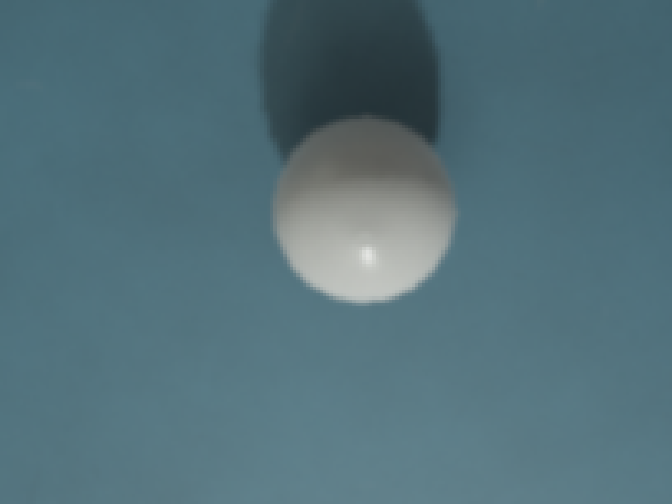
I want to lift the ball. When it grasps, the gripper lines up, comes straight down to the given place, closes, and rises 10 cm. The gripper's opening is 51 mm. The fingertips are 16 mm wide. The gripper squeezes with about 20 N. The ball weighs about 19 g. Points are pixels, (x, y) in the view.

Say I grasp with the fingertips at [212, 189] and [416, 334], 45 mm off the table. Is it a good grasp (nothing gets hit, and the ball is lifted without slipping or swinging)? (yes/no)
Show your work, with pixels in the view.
Way in: clear.
Between the pads: nothing. They close 6 mm short of it.
Answer: no
